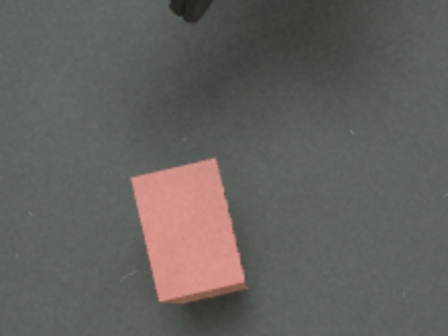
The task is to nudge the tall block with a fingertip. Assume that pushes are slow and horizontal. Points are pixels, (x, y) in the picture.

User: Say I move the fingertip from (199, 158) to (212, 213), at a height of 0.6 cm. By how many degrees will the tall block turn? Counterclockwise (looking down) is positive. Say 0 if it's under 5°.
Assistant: -13
